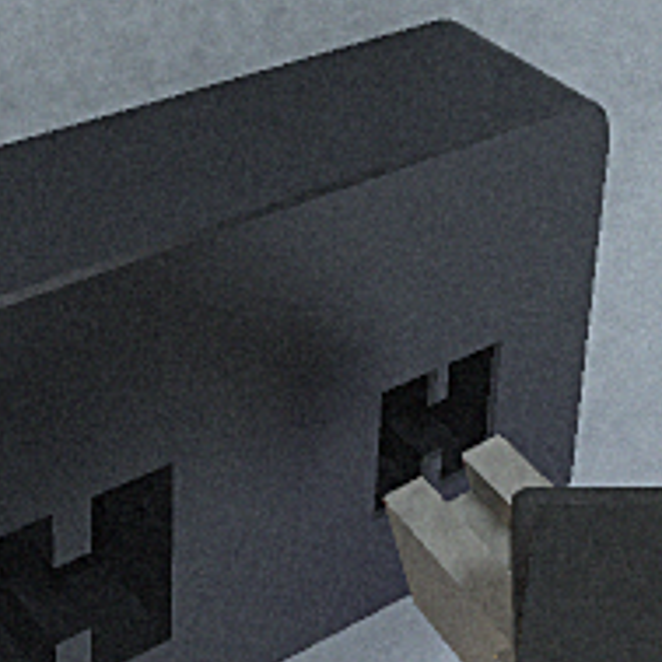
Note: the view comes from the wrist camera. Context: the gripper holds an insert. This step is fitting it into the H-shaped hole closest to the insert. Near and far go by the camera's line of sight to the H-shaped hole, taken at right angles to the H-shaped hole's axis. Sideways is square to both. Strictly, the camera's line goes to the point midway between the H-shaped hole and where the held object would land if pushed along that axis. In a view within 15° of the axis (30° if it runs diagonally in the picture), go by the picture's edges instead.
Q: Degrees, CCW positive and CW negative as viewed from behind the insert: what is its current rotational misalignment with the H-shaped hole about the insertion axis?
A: 14°
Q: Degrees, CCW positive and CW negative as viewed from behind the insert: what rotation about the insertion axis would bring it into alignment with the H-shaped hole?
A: -14°
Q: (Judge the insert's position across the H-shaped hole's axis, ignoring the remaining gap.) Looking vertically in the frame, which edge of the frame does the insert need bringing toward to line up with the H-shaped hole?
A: The top edge
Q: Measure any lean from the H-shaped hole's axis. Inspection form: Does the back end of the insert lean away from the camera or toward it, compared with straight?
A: The back end leans 14° toward the camera.
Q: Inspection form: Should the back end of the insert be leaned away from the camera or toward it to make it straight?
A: The back end should be leaned 14° away from the camera.
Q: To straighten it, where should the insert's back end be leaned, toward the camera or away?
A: It should be leaned away from the camera.
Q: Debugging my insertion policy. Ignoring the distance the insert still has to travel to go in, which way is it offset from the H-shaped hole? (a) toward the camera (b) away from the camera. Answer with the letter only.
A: a
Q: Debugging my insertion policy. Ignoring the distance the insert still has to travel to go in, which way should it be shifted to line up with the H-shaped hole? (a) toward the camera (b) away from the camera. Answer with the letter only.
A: b
